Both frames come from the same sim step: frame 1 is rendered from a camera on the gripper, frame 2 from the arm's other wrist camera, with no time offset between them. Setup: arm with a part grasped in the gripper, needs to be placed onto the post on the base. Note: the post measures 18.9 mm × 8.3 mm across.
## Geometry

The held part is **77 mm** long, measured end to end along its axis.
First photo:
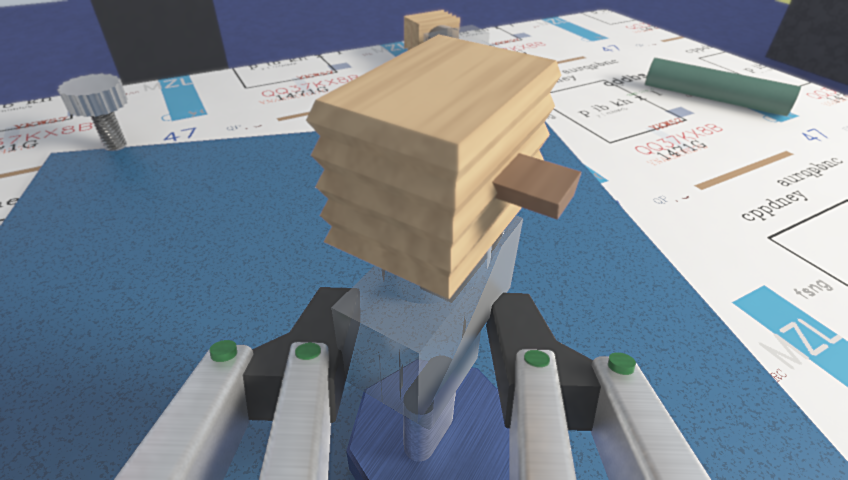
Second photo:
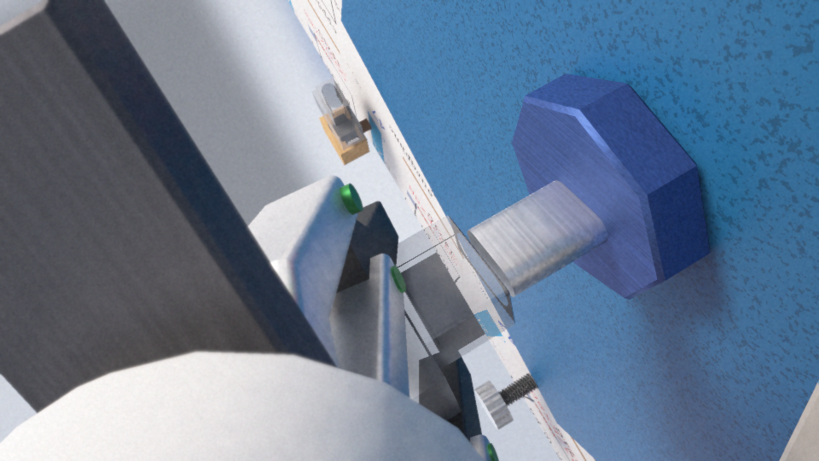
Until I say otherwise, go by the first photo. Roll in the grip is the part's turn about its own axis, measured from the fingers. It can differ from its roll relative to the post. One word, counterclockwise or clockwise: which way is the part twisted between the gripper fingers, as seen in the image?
clockwise
